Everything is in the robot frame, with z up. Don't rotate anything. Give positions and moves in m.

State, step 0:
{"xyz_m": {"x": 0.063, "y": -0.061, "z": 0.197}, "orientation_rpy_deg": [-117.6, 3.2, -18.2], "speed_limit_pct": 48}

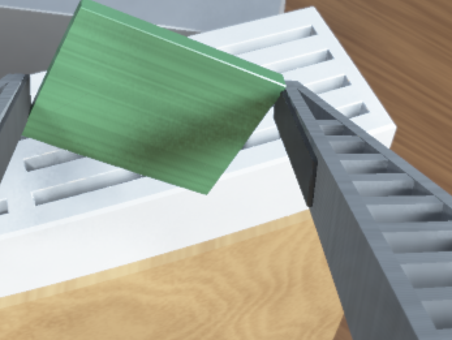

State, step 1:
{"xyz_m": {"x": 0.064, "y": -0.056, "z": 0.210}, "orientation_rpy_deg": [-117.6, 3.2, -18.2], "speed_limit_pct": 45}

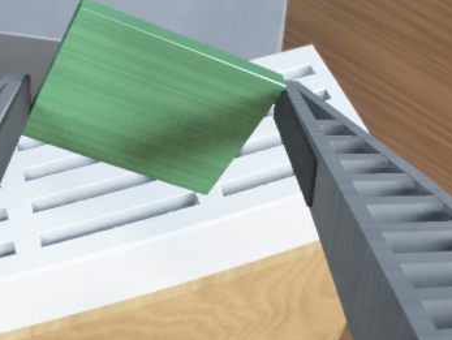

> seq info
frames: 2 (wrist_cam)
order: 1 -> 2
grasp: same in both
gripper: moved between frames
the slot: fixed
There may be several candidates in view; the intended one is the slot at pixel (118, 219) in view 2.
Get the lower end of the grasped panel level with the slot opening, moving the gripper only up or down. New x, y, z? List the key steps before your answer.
Now at {"x": 0.064, "y": -0.056, "z": 0.210}
Move by {"x": 0.000, "y": 0.000, "z": -0.041}
x: 0.064 + 0.000 = 0.064
y: -0.056 + 0.000 = -0.056
z: 0.210 - 0.041 = 0.169
Answer: {"x": 0.064, "y": -0.056, "z": 0.169}
